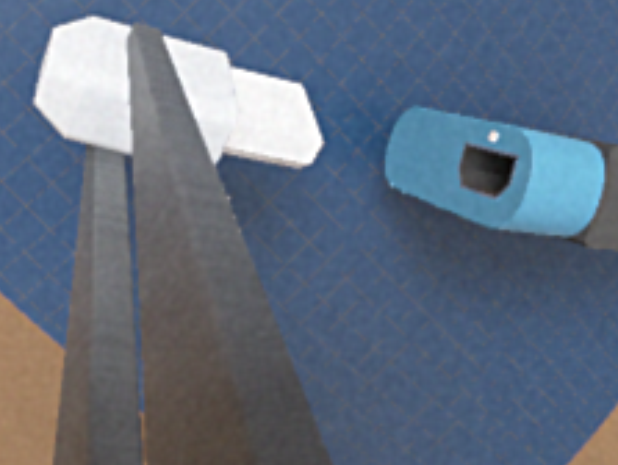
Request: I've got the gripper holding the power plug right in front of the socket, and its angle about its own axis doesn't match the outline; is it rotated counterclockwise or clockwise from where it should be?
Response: It's rotated 29° clockwise from where it should be.
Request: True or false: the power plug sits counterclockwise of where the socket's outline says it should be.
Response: False.
